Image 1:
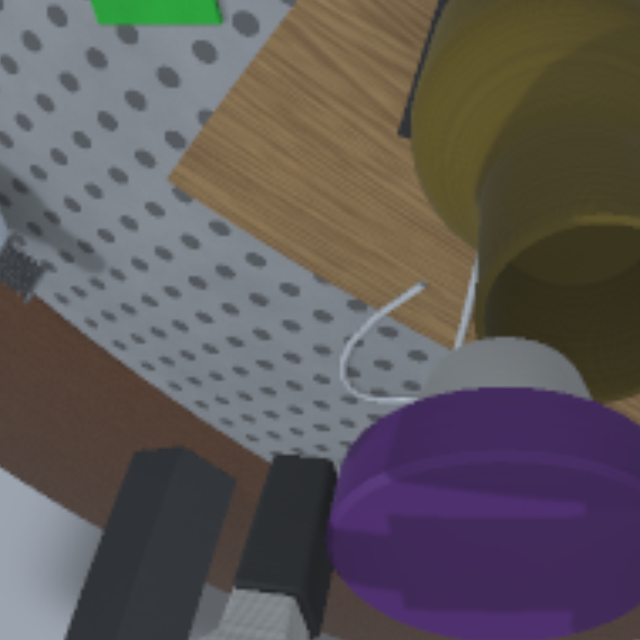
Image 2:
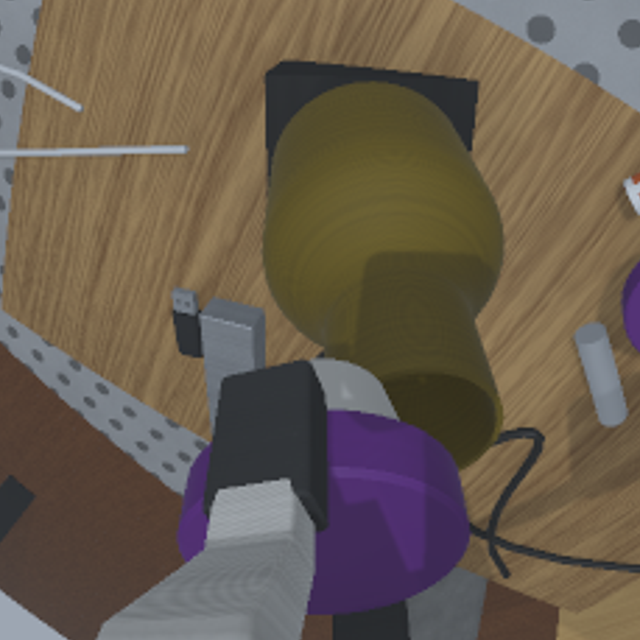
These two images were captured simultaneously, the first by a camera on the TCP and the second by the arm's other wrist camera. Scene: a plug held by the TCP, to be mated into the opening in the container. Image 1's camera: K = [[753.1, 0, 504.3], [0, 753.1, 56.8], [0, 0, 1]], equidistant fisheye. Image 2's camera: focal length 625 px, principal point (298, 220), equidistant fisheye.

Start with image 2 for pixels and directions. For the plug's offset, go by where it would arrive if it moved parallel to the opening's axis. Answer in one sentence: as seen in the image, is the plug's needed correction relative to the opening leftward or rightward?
Its needed correction is rightward.
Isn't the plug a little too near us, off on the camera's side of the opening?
Yes
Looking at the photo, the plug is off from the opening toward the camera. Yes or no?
Yes
